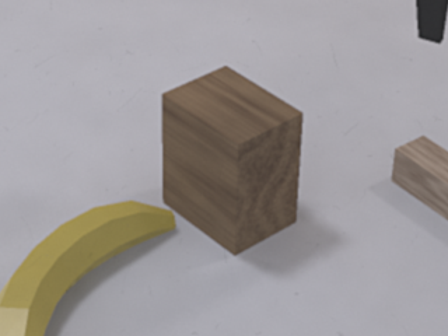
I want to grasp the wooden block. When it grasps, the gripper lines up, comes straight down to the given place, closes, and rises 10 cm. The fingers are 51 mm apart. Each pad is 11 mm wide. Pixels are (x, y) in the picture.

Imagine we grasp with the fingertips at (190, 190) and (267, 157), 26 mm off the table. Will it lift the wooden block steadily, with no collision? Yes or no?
Yes
